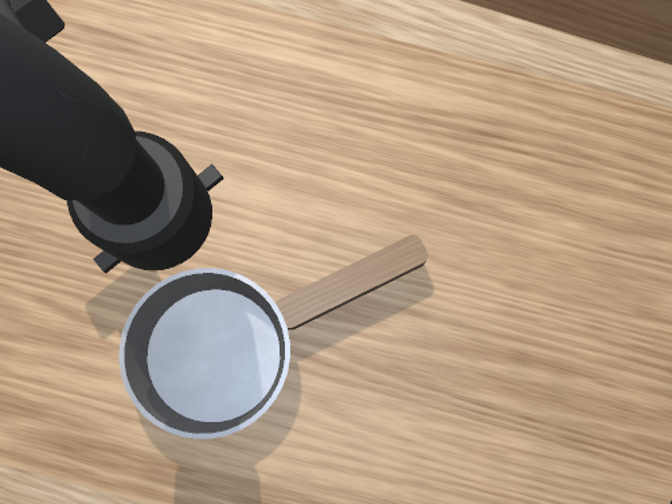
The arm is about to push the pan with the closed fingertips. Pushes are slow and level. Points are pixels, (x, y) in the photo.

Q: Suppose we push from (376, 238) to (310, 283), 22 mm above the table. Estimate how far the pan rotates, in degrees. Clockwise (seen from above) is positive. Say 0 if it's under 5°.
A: 0

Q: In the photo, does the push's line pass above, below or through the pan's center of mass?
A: Through it

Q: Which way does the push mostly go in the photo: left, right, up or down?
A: left
